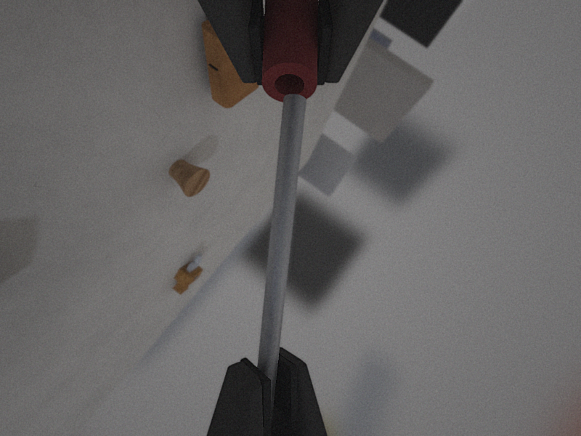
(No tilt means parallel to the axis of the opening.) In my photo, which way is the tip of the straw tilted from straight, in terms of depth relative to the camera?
Toward the camera

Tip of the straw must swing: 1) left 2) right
1

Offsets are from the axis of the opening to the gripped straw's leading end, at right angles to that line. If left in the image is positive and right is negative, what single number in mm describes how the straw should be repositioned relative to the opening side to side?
+1.6 mm

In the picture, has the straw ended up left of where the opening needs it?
No
